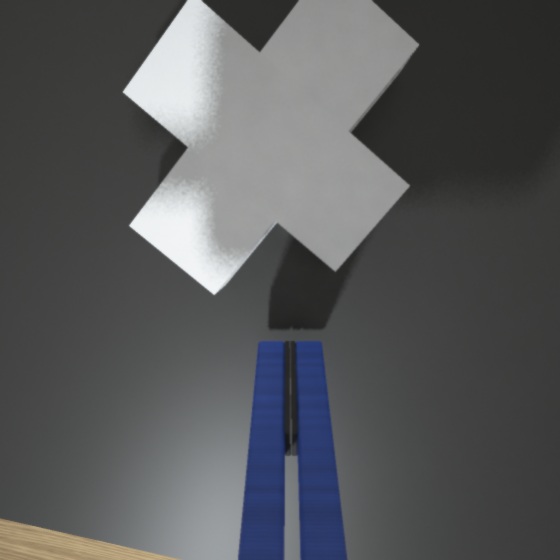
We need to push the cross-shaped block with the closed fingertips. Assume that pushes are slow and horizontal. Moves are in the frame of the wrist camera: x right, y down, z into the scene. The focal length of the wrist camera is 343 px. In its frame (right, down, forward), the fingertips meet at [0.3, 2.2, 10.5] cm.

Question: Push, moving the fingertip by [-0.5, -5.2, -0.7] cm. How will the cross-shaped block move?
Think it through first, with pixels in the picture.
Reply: The push goes from [290, 352] to [272, 175].
In the picture, it goes mostly up.
The center of mass is at [269, 147].
The push's line passes through the center of mass.
Pushing up, through the center of mass, slides it with almost no turn.
Answer: It slides along with almost no turn.

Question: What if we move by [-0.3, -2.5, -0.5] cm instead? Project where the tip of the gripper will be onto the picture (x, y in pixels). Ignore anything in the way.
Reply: [279, 271]

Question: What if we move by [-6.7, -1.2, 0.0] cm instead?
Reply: [70, 313]

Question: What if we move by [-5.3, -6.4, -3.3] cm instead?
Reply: [38, 77]
